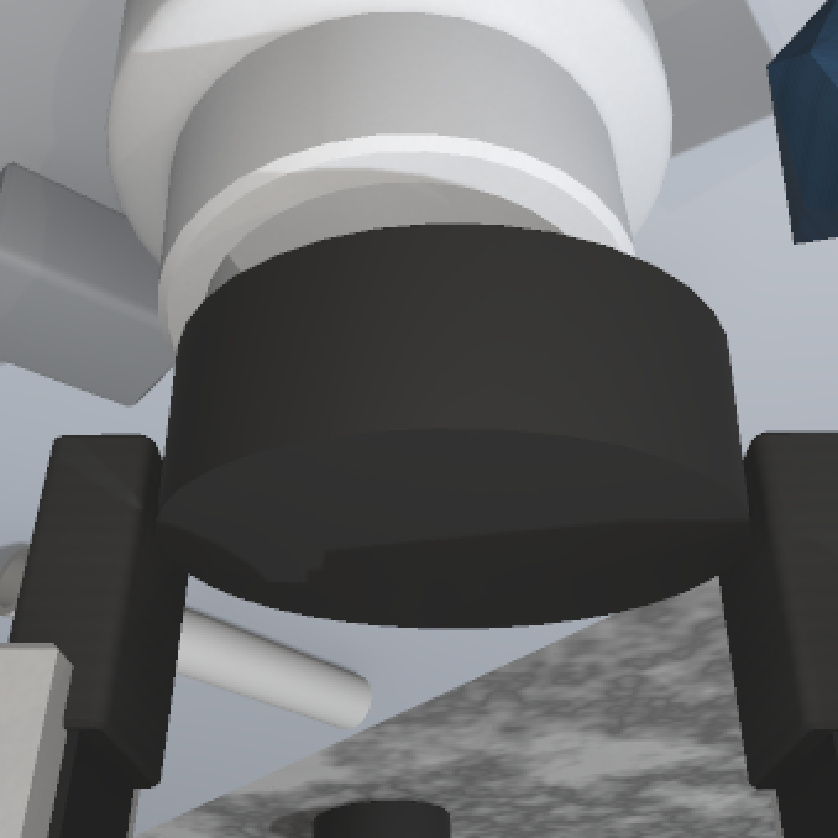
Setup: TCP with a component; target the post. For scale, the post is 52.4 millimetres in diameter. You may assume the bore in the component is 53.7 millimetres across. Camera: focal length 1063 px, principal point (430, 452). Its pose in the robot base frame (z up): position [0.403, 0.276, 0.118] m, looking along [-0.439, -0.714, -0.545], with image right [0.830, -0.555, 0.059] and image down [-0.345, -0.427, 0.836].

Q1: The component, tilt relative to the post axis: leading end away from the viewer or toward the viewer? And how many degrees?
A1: 9° toward

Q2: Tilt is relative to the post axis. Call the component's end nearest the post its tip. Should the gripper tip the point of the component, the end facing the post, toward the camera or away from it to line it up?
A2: Away from it

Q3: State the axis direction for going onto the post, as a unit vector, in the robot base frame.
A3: [0.00, 0.00, -1.00]

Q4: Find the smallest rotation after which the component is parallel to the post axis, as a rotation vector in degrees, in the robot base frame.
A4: [-5, 8, 0]

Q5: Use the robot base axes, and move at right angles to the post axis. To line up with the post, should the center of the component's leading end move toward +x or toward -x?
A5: -x

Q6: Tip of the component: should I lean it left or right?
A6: Left.

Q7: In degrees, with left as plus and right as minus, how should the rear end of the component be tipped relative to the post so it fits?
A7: -4°

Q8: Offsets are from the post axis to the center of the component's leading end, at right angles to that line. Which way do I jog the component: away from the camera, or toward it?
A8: toward

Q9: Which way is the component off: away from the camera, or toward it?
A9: away
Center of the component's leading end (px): (451, 385)
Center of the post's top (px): (402, 331)
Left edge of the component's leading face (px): (185, 387)
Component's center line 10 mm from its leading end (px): (451, 470)
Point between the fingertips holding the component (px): (451, 484)
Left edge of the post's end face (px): (174, 347)
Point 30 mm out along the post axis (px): (416, 577)
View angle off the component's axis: 62°
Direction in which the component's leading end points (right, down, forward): [0.01, -0.91, 0.41]
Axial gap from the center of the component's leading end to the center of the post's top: 6 mm
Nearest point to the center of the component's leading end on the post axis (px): (404, 374)
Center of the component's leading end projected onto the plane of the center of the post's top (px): (448, 342)
